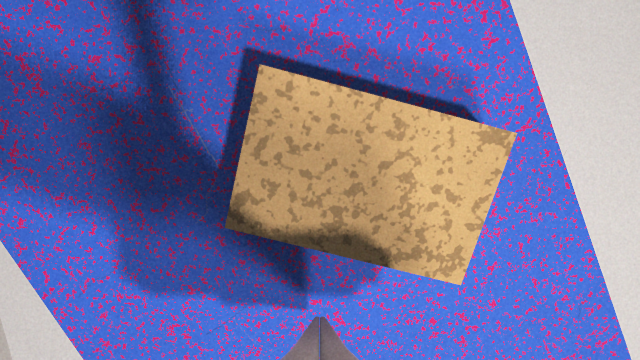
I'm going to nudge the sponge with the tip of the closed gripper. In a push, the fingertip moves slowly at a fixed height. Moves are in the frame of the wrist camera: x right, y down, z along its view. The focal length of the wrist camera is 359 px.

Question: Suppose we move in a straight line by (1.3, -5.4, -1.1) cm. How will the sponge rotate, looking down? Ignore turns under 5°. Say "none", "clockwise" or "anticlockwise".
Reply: none

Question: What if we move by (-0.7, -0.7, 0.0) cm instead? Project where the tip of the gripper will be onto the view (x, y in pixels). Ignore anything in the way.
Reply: (304, 316)

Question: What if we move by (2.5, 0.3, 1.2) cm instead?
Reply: (373, 327)
